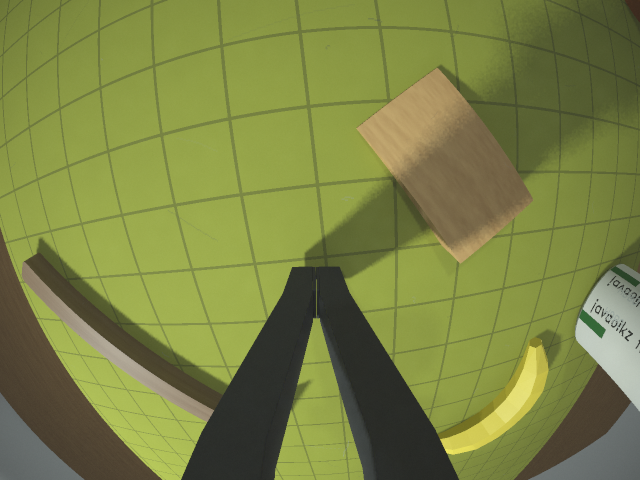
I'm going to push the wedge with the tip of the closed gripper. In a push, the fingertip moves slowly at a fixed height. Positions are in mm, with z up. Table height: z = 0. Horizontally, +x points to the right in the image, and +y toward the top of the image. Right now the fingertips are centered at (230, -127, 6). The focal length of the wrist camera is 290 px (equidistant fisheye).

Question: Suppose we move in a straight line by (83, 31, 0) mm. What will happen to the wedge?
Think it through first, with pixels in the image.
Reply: The push goes from (316, 280) to (493, 214).
In the image, it goes mostly right.
The center of mass is at (458, 177).
The push's line passes below the center of mass.
Pushing right, below the center of mass, turns it counterclockwise.
Answer: It slides, and turns counterclockwise by about 45° (seen from above).

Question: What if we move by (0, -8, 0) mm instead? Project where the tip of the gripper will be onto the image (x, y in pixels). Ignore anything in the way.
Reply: (316, 295)

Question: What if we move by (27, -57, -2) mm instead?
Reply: (364, 365)
